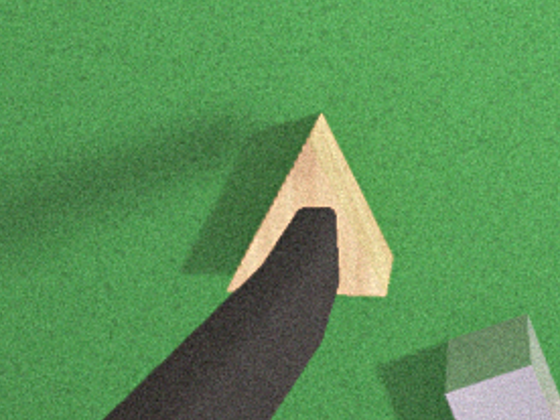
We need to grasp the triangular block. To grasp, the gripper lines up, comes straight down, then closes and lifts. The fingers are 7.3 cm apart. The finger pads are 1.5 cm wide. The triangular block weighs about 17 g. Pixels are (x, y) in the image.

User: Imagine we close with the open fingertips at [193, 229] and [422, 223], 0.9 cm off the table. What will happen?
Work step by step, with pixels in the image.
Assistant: Way in: clear.
The fingers overlap it by 1.5 cm from their tips.
Width at the pads: 4.0 cm
Once gripped, the pads press on it about 25° from head-on.
Weight: about 17 g
Center of mass: [313, 225], 0.2 cm horizontally from the middle of where it's gripped
The pads can hold that.
Answer: It's held firmly, and lifts cleanly.
